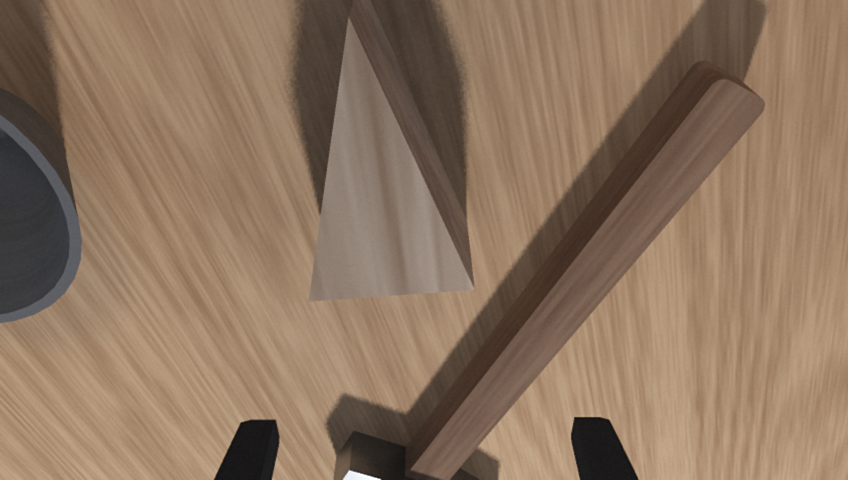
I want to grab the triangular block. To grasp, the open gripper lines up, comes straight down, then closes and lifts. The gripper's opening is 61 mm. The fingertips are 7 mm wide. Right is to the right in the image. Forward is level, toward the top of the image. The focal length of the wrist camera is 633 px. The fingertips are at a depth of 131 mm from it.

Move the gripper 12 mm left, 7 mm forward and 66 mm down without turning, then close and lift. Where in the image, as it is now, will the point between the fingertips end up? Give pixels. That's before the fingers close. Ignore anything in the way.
[383, 225]

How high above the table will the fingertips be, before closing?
43 mm

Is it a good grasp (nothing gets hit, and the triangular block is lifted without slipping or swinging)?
No.
